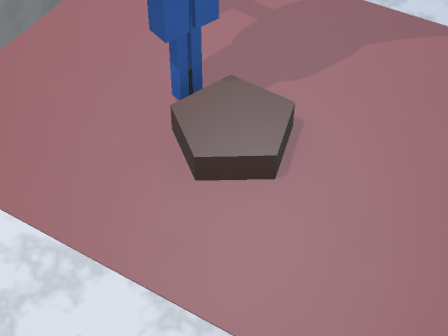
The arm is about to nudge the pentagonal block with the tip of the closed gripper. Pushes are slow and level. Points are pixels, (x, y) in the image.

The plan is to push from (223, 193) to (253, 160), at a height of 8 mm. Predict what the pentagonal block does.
It slides, and turns counterclockwise by about 20° (seen from above).
